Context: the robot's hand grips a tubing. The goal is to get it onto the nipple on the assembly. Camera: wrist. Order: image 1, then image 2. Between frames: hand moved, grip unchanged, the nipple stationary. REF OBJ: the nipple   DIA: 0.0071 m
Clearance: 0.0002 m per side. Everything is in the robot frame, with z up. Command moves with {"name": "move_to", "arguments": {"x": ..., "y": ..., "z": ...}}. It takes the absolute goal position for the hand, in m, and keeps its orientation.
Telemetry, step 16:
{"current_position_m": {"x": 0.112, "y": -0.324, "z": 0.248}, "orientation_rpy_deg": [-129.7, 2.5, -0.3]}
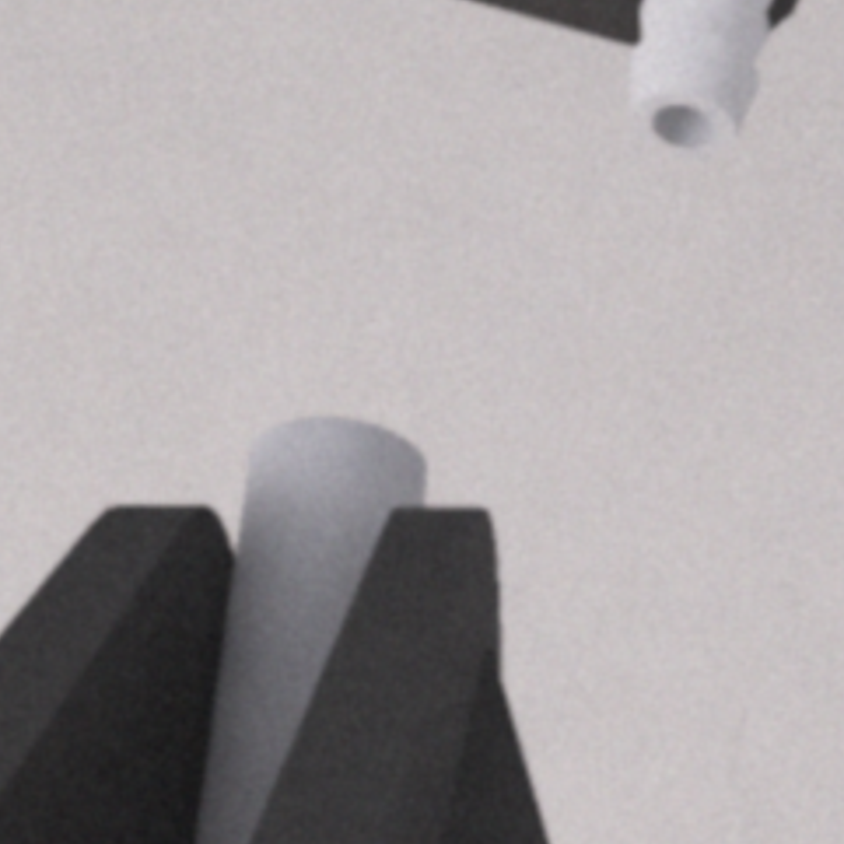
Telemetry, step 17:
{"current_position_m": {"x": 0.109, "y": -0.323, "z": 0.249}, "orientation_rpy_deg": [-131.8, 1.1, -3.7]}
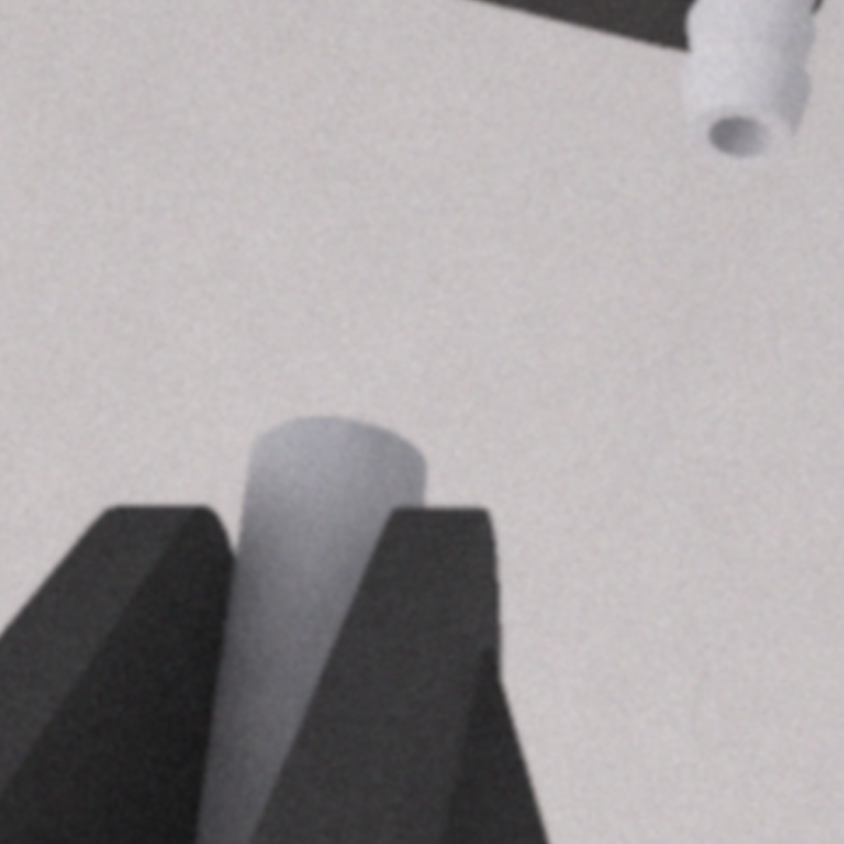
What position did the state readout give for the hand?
{"x": 0.109, "y": -0.323, "z": 0.249}
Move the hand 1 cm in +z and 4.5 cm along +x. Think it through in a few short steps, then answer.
Now at {"x": 0.109, "y": -0.323, "z": 0.249}
Move by {"x": 0.045, "y": 0.000, "z": 0.010}
x: 0.109 + 0.045 = 0.154
y: -0.323 + 0.000 = -0.323
z: 0.249 + 0.010 = 0.259
=> {"name": "move_to", "arguments": {"x": 0.154, "y": -0.323, "z": 0.259}}
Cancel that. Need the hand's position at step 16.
{"x": 0.112, "y": -0.324, "z": 0.248}
